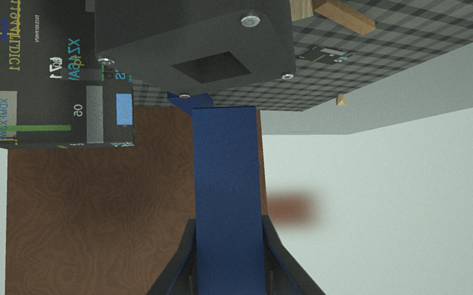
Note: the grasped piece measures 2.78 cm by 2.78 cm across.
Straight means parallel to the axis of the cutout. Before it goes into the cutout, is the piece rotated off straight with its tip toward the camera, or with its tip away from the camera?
It's rotated with its tip toward the camera.
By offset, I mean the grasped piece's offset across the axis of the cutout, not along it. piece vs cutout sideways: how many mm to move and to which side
4 mm, left
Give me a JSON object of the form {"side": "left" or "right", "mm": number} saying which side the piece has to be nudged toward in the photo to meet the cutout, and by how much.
{"side": "left", "mm": 4}
